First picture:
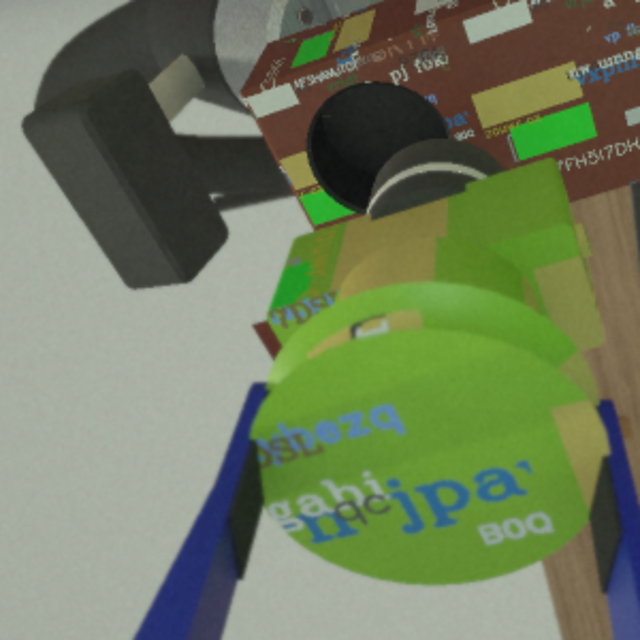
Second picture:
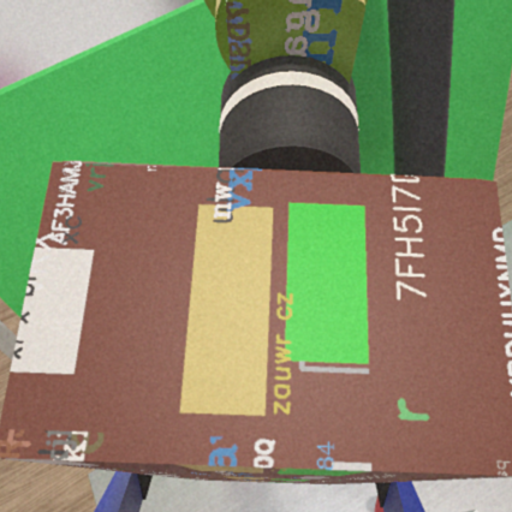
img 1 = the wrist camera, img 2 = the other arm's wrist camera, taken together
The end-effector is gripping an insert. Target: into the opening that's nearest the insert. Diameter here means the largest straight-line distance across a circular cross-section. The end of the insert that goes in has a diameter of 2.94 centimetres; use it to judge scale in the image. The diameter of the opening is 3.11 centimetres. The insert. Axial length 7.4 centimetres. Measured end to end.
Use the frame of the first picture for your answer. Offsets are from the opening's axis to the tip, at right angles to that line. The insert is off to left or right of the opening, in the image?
Right
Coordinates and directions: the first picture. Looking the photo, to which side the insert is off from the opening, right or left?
Right
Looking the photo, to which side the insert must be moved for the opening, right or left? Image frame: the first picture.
Left
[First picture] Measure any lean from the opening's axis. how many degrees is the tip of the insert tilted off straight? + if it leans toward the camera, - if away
-2°
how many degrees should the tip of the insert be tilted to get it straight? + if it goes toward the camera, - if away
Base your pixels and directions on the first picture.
+2°
